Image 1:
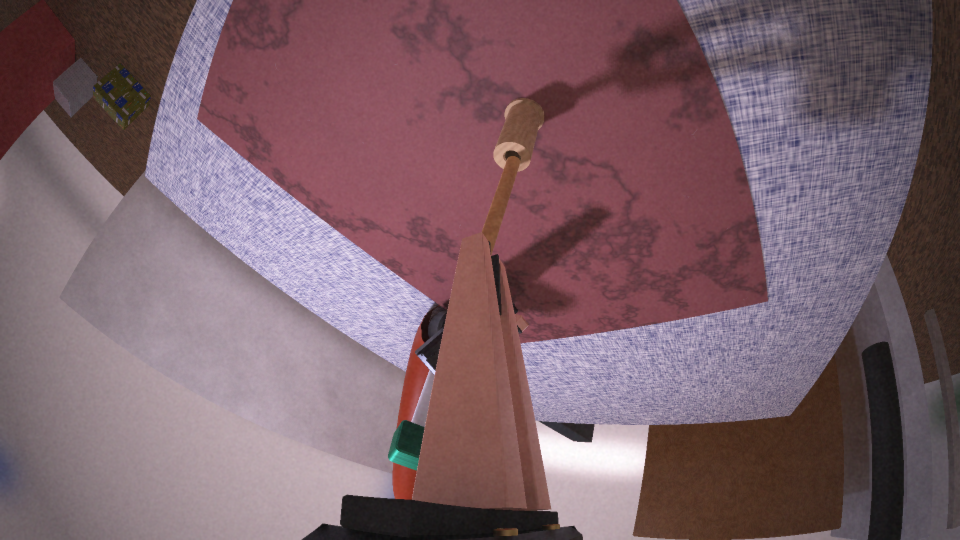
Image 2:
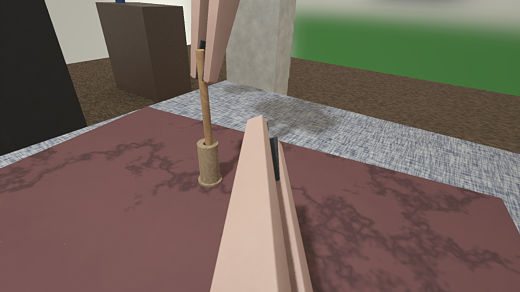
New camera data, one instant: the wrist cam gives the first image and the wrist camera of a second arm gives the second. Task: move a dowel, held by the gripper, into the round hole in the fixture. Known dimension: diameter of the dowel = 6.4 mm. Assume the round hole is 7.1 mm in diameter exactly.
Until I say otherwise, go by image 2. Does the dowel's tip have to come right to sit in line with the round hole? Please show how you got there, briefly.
Tip at [209, 143], round hole at [207, 143]
Gap along the axis ≈ 0.2 mm
Pushed straight in, it lands at [209, 143]
Its miss has a component of 1.7 px right
Scale that way ≈ 1.21 px/mm
Offset = 1.7 / 1.21 = 1.4 mm
=> No
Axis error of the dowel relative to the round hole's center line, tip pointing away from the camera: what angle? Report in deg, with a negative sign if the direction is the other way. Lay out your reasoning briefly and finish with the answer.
If it were straight, the dowel would be seen about 60° from end-on
It's seen about 59° from end-on
Its back end leans 60 - 59 = 1° closer to the camera, so its tip points farther from the camera
=> 1
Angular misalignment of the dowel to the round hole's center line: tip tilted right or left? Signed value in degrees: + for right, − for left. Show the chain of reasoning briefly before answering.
Tip at [209, 143]
50 mm back along its center line: [203, 86]
If it were straight, that would be at [204, 85]
The difference has a component of 1.4 px left
At about 1.38 px/mm, that's 1.4 / 1.38 = 1.0 mm
Its back end leans asin(1.0 / 50) = 1° that way, so its tip points right
=> 1
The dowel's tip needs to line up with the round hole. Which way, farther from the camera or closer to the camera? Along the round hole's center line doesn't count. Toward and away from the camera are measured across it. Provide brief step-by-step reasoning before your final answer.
Image 2: tip at [209, 143], round hole at [207, 143]
Image 1: tip at [513, 161], round hole at [511, 157]
Let g be the gap along the axis, d the offset away from image 2's camera, and s the offset to the right in image 2
s ≈ 1.4 mm
In image 2 it looks -0.7 mm out along the axis: 0.87 g + 0.5 d = -0.7
In image 1 it looks 1.6 mm out along the axis: 0.63 g - 0.78 d + 0.01 s = 1.6
Solving: g = 0.2 mm, d = -1.8 mm
=> Farther
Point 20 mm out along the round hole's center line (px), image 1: [503, 185]
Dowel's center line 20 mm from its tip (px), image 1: [504, 189]
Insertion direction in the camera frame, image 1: [0.24, -0.81, 0.54]
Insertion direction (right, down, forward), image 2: [-0.04, 0.86, 0.51]
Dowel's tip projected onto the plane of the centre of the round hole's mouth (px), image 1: [513, 161]
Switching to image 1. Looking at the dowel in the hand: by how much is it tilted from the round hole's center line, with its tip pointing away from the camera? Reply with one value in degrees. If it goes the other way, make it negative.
-1
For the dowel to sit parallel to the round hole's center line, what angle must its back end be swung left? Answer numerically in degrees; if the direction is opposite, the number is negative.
-1
